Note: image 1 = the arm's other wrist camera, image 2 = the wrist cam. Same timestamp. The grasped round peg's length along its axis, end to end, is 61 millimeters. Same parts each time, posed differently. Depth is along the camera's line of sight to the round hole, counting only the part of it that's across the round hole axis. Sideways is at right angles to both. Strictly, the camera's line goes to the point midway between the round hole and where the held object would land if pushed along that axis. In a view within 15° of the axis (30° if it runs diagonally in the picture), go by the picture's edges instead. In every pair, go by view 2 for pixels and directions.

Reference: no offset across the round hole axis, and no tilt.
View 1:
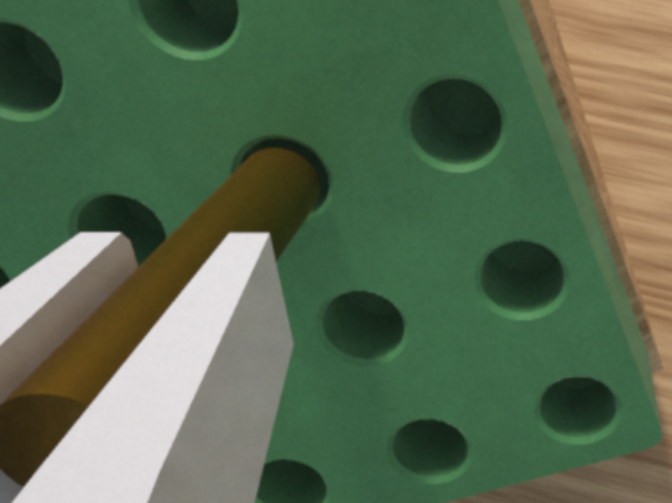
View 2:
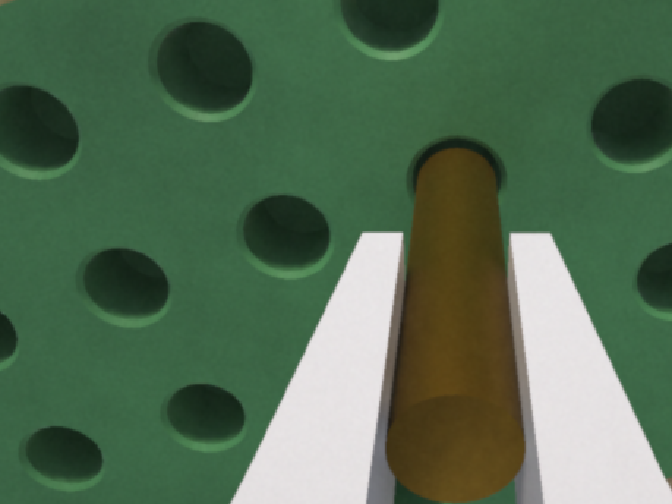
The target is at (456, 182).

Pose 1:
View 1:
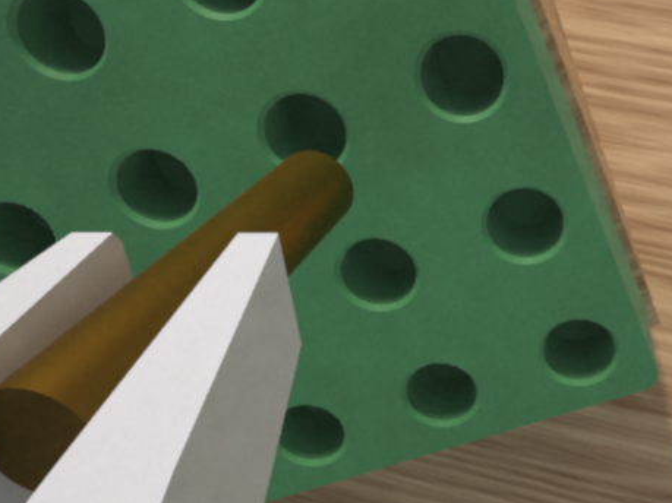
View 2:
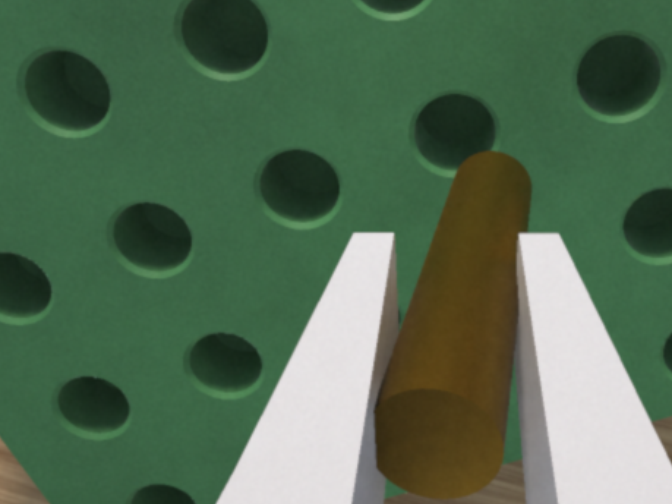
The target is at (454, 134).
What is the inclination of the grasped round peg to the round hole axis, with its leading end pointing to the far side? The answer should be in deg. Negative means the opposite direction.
-0.4
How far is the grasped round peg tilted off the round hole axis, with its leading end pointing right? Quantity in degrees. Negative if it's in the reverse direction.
+7.7
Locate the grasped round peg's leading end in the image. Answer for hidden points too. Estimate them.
(492, 187)
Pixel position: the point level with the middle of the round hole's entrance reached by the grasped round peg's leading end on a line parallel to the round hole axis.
(489, 155)

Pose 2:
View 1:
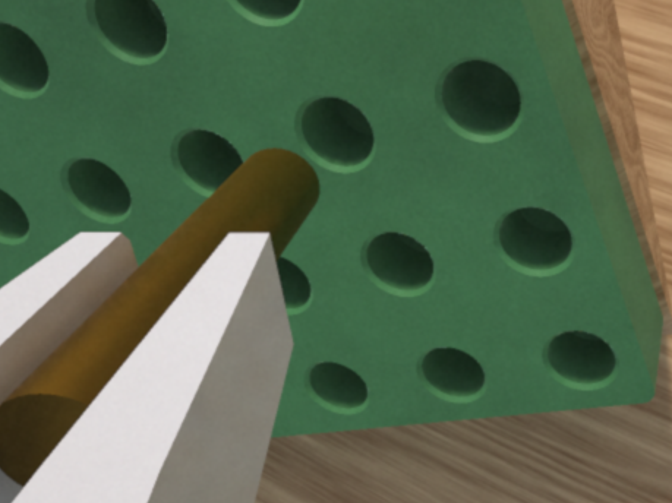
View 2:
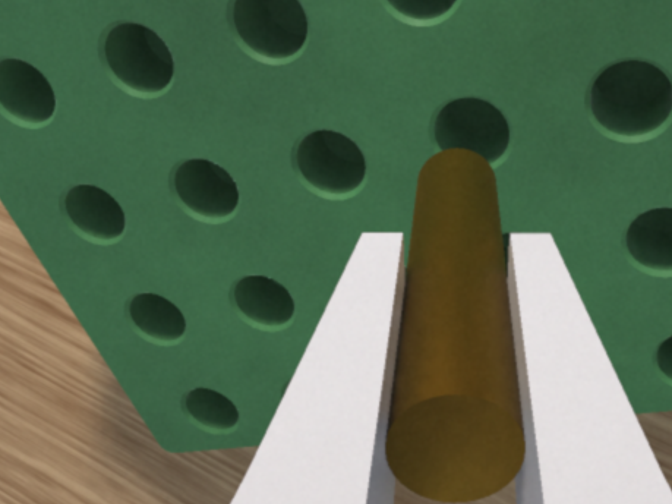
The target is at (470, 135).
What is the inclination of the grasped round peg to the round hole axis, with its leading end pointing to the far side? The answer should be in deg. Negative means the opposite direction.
+8.6
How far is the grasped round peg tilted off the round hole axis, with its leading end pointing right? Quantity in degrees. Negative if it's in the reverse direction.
-8.7
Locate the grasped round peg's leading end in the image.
(456, 184)
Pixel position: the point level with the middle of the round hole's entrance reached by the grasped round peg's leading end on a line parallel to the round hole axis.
(480, 126)

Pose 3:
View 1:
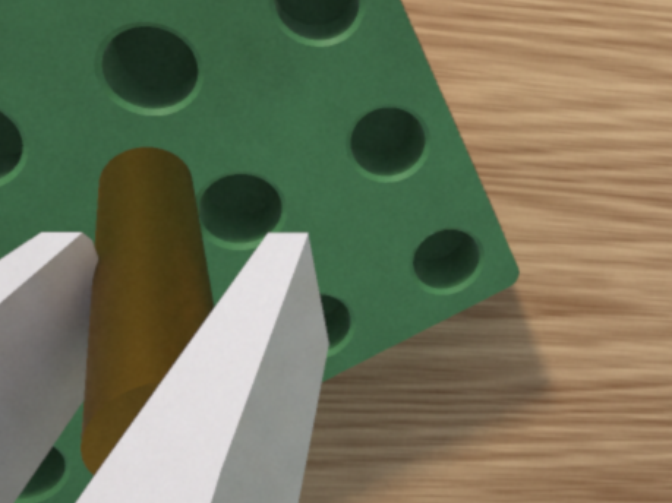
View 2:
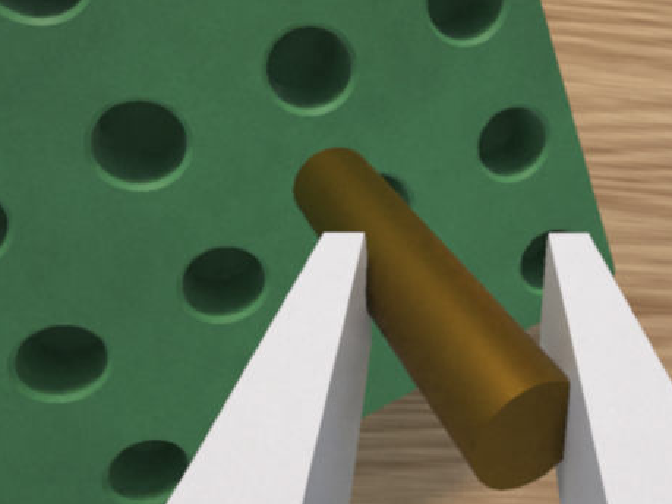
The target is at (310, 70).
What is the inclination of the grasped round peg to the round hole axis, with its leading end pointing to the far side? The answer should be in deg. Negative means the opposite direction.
-6.5
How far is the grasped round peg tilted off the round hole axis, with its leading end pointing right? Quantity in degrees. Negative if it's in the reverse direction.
-5.4
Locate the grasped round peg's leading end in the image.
(333, 185)
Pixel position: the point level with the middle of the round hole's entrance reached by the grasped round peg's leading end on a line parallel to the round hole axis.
(312, 144)

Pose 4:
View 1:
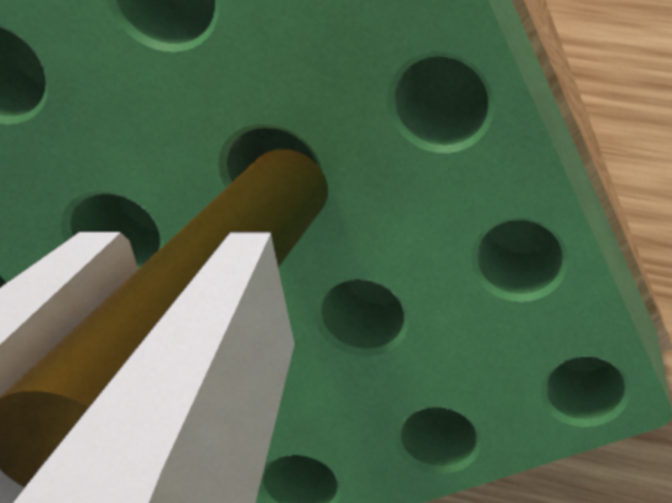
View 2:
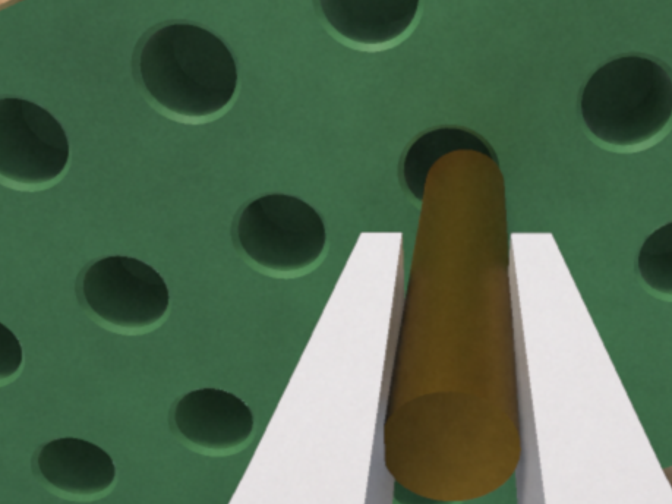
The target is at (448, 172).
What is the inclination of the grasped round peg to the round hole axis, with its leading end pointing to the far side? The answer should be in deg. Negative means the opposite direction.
+0.5
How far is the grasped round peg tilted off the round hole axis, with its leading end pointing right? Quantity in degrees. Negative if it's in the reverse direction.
+1.8
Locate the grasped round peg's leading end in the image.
(465, 186)
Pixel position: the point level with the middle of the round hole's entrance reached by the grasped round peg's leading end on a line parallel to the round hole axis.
(465, 185)

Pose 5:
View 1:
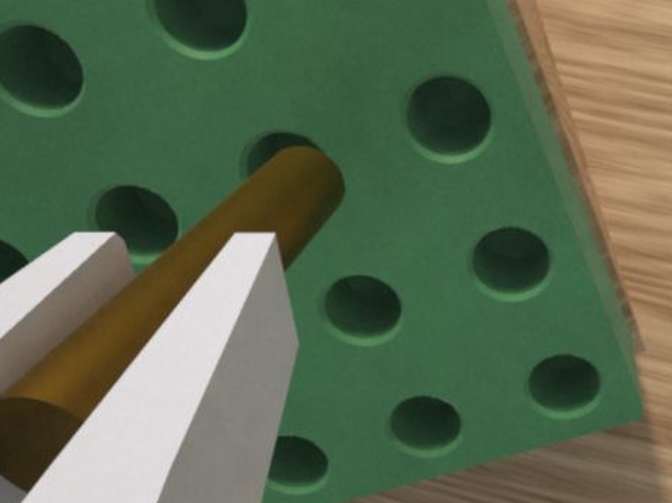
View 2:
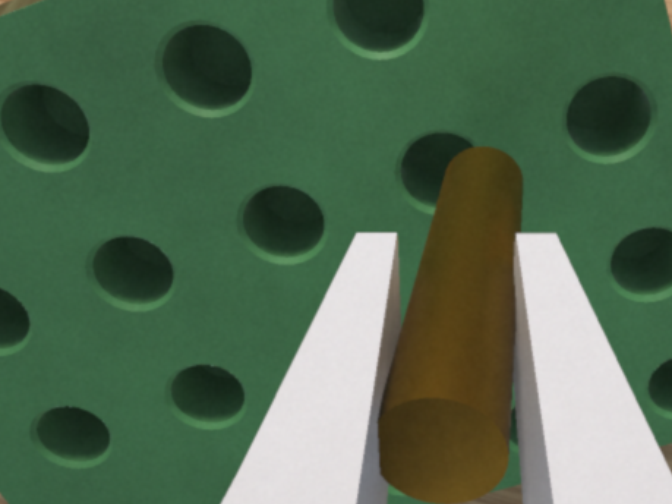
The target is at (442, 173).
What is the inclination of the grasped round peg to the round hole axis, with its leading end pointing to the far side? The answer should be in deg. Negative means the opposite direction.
-0.7
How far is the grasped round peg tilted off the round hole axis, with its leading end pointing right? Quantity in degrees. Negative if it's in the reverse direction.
+6.5
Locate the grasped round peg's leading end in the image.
(483, 182)
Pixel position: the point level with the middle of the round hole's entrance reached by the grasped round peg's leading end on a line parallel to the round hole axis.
(481, 158)
